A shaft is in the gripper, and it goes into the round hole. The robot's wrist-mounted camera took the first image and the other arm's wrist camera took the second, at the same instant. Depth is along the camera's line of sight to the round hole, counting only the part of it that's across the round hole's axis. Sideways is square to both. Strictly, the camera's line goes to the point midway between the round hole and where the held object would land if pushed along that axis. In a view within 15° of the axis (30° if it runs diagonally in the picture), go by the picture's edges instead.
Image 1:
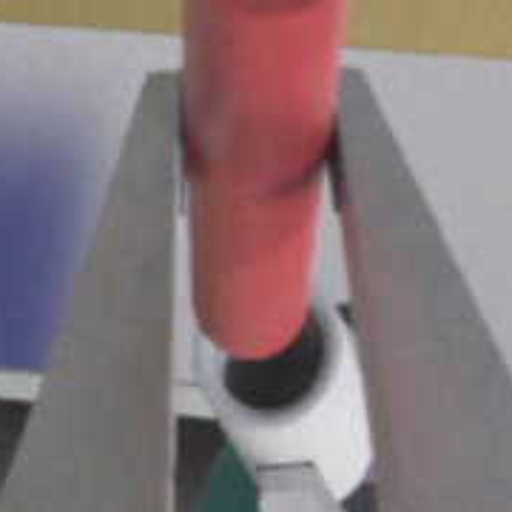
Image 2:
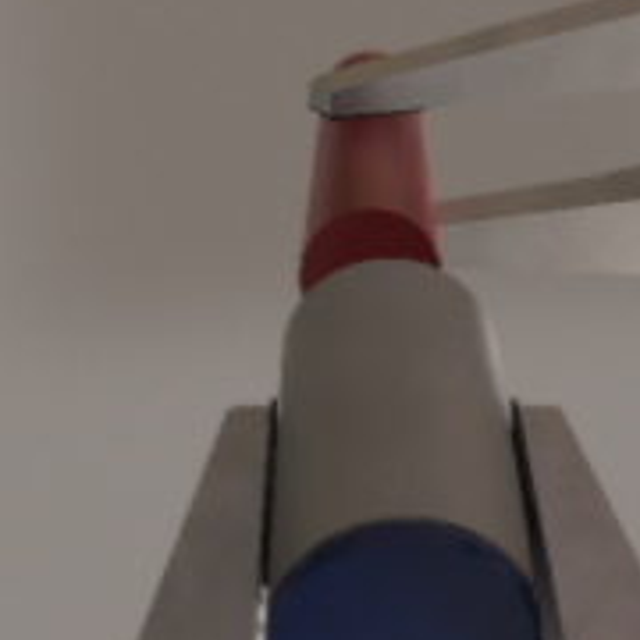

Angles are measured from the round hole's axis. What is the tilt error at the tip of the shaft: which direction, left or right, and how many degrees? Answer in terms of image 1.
Left, 10°

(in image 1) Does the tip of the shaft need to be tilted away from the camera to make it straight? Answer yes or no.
no

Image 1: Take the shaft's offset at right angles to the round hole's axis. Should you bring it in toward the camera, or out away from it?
In toward the camera
